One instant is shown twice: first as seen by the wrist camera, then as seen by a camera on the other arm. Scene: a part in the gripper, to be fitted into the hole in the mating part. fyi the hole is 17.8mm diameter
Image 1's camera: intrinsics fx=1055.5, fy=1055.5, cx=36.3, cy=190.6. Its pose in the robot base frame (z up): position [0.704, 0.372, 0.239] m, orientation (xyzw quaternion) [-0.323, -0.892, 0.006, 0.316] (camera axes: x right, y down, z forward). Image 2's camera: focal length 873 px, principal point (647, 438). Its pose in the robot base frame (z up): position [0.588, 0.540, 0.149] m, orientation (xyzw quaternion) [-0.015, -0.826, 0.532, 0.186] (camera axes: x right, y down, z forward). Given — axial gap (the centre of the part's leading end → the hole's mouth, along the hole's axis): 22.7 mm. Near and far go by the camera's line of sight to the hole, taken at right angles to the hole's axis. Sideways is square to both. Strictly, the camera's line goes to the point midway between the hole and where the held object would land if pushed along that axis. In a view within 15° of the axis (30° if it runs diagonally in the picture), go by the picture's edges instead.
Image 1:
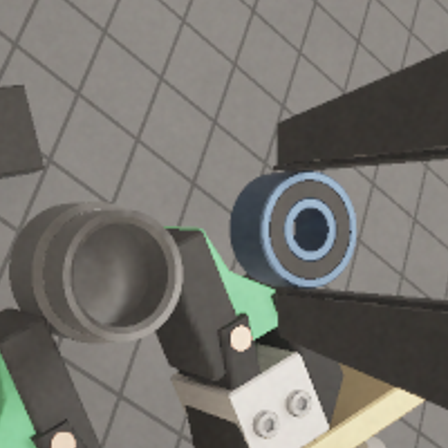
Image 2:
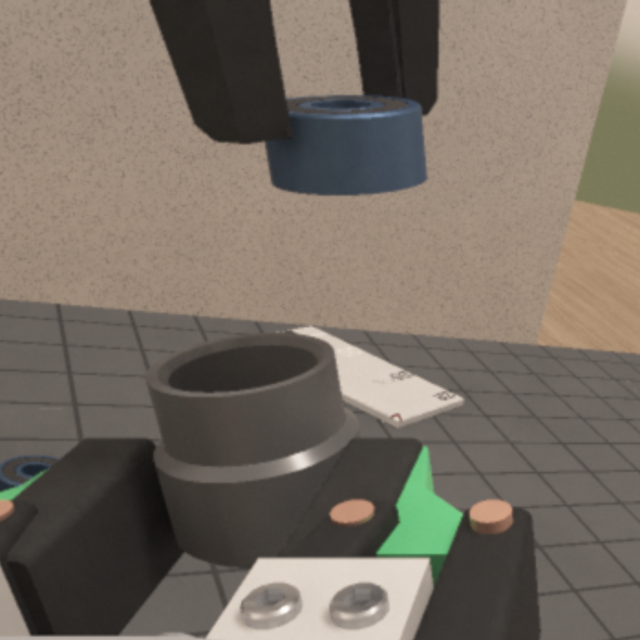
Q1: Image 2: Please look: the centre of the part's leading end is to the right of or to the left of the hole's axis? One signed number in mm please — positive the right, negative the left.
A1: +16.0
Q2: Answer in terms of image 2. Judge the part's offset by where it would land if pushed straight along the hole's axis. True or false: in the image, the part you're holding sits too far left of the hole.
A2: False
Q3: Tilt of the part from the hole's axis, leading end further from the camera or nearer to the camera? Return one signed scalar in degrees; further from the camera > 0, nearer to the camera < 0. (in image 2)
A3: +2
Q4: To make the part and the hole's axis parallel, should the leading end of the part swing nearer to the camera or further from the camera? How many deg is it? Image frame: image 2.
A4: 2° nearer
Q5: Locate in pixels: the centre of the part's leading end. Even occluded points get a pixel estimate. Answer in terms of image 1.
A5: (277, 228)
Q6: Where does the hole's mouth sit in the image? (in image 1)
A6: (124, 275)
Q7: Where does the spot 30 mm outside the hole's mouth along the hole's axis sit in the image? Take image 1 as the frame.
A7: (215, 283)
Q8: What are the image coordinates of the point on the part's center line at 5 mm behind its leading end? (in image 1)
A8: (297, 229)
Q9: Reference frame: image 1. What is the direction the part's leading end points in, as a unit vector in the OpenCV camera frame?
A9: [-0.39, 0.02, 0.92]
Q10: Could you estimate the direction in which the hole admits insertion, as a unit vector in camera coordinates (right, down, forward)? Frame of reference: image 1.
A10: [-0.36, 0.03, 0.93]
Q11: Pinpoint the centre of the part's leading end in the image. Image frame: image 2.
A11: (351, 179)
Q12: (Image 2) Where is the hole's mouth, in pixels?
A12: (243, 362)
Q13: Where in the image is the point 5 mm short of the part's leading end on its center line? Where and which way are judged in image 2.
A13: (345, 134)
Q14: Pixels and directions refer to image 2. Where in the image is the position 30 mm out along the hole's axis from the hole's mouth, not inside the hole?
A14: (188, 112)
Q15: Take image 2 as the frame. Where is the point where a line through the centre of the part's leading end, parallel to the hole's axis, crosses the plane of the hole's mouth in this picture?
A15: (377, 360)
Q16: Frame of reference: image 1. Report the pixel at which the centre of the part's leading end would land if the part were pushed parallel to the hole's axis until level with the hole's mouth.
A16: (203, 228)
